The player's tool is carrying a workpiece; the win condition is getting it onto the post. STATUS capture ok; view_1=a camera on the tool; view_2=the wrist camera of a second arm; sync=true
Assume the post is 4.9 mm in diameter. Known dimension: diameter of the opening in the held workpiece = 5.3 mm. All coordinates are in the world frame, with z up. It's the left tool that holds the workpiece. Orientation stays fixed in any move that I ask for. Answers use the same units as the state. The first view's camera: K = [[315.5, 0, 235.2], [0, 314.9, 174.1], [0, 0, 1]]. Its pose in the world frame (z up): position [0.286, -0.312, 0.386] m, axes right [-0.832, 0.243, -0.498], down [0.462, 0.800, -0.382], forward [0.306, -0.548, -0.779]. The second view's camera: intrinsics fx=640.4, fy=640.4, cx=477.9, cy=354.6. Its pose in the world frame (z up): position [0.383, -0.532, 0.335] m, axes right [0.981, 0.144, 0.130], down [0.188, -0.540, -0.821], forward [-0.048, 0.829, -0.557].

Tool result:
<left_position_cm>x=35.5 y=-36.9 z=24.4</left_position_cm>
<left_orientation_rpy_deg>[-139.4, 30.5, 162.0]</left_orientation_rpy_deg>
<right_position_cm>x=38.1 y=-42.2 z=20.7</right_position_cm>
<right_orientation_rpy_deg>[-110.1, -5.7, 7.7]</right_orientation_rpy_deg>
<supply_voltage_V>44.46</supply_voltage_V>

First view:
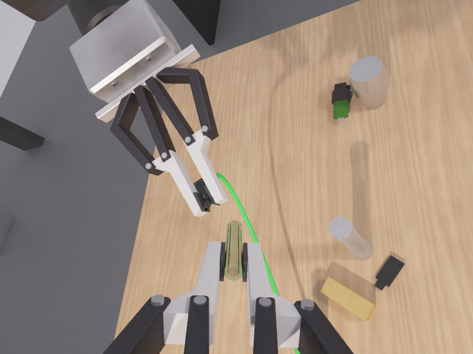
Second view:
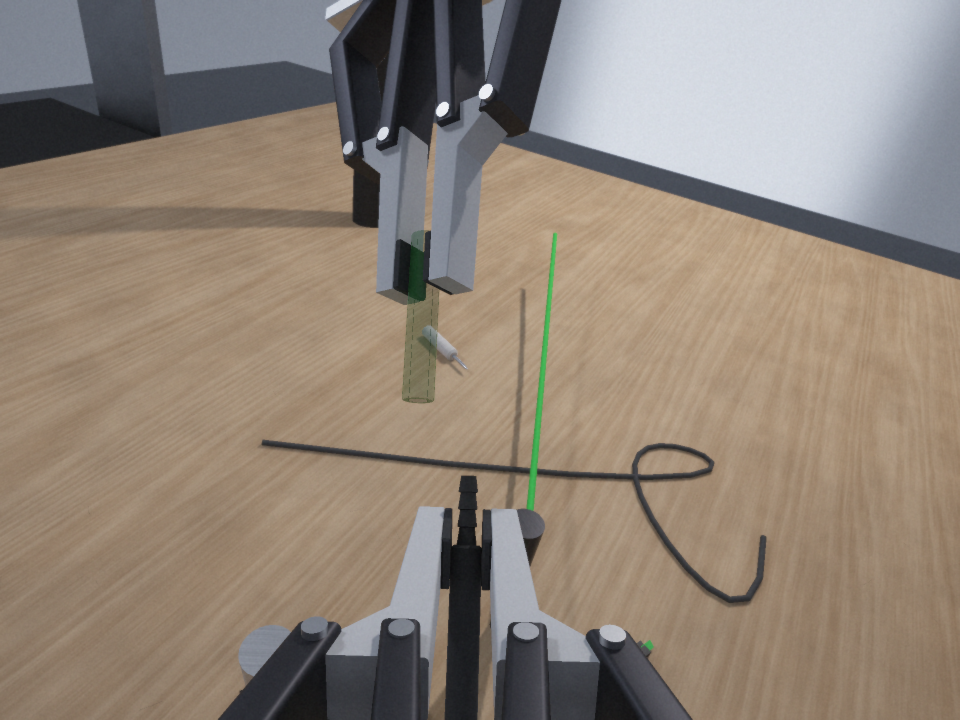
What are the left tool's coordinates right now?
x=35.5 y=-36.9 z=24.4
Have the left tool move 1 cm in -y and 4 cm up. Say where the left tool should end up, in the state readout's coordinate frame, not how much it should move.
x=35.5 y=-37.9 z=28.4
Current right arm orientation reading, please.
[-110.1, -5.7, 7.7]
